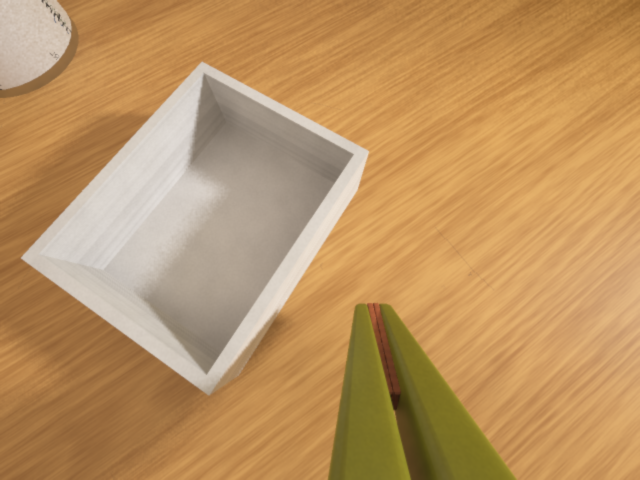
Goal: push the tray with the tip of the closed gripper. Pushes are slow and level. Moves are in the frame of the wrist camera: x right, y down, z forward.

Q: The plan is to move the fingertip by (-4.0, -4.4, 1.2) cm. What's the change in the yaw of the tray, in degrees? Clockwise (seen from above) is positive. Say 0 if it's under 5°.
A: -18

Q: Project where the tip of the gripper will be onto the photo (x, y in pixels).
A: (264, 190)
